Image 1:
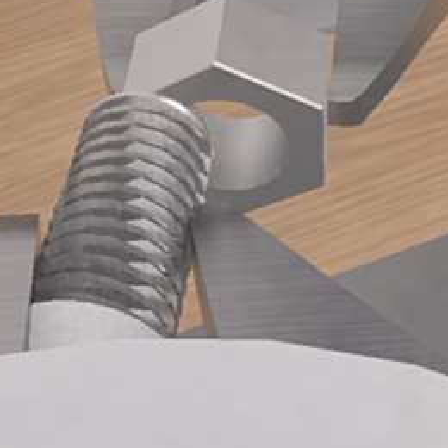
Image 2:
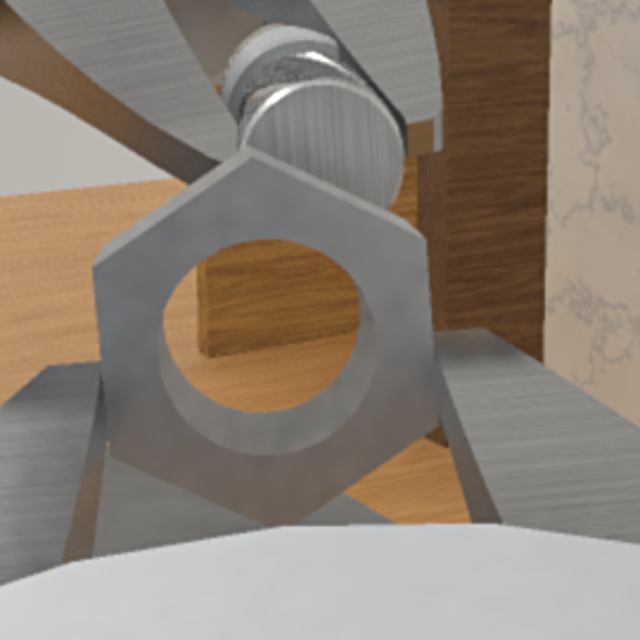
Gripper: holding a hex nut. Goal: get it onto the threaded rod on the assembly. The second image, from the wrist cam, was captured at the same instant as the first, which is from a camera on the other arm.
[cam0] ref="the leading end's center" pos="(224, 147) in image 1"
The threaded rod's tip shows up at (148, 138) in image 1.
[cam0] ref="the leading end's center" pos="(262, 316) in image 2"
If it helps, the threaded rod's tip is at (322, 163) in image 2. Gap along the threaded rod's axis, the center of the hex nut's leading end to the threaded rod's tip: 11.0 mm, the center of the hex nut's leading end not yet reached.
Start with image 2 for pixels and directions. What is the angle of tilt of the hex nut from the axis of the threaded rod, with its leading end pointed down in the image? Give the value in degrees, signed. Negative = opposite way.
4
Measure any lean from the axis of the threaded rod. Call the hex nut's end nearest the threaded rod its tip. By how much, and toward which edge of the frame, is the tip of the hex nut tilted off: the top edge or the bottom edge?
4° toward the bottom edge
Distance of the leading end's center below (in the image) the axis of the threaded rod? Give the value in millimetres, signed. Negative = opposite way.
11.6
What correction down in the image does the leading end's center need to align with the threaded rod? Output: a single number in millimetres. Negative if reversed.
-11.6
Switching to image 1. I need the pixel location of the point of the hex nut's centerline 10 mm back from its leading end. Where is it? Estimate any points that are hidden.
(232, 93)
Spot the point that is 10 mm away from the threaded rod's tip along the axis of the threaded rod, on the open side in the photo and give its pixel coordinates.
(163, 84)
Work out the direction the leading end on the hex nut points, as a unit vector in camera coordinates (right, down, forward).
[-0.16, 0.73, -0.66]
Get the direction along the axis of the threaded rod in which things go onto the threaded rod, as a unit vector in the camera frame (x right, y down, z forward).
[-0.19, 0.68, -0.71]
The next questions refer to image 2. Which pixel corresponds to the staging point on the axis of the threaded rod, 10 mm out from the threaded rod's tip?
(329, 180)
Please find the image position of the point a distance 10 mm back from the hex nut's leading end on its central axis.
(266, 338)
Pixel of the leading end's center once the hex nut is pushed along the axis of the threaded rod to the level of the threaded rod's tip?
(259, 286)
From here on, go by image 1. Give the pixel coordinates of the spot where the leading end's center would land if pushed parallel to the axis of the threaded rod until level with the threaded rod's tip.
(212, 207)
